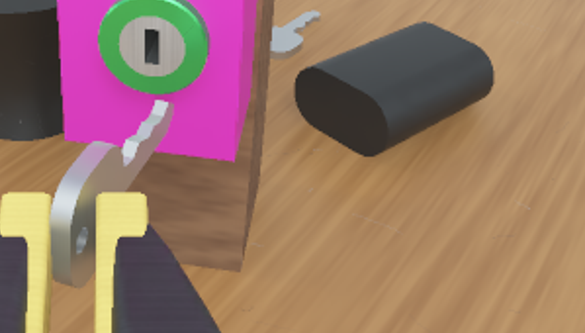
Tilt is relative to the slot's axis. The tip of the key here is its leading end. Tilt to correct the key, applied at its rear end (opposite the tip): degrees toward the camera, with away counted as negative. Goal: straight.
3°
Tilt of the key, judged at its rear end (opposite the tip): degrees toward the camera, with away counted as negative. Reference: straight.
-3°
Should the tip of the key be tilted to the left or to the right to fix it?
The tip should be tilted to the left.
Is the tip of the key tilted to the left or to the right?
The tip is tilted to the right.
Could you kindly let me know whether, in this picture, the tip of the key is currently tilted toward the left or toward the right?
The tip is tilted toward the right.
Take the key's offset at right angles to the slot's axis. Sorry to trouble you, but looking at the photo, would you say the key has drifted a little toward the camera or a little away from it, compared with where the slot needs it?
away
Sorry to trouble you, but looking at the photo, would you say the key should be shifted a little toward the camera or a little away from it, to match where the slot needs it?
toward
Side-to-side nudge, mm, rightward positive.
-7.0 mm
